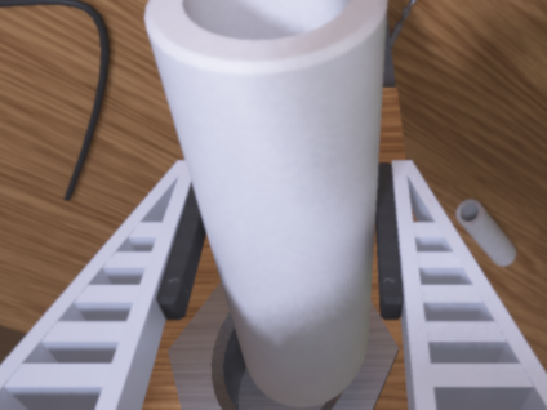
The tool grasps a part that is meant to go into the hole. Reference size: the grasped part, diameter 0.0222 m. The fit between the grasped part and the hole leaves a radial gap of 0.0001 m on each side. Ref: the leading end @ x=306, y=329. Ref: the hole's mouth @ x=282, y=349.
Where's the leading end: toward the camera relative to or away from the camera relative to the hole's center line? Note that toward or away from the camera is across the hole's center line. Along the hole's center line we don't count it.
Toward
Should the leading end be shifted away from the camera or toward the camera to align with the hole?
Away
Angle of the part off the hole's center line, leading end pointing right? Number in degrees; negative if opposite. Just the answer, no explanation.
-1
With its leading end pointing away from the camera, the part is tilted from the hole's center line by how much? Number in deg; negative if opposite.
1
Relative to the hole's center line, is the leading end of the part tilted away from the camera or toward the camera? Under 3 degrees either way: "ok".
ok
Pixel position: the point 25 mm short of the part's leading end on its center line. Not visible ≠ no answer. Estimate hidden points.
x=297, y=253
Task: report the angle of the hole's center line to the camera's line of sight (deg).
22
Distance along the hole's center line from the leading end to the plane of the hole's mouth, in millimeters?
8.2 mm
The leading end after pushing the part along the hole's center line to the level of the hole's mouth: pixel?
x=309, y=349
